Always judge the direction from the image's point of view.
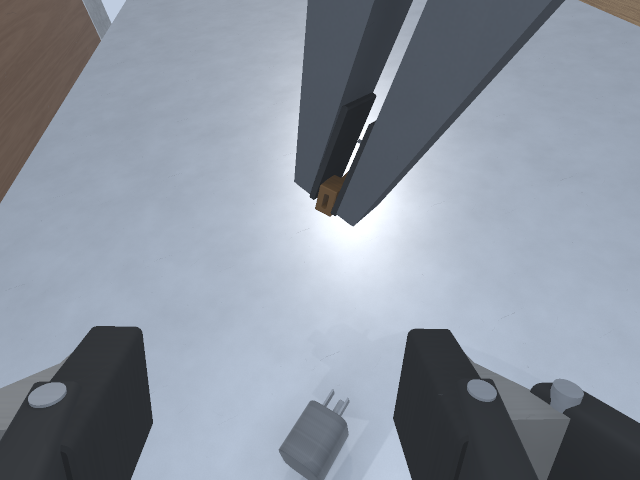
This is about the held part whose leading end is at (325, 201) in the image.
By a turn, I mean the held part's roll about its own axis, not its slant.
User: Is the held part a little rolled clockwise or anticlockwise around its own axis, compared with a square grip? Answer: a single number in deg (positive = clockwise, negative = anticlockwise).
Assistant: -8
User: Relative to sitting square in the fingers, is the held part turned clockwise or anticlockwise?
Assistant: Anticlockwise
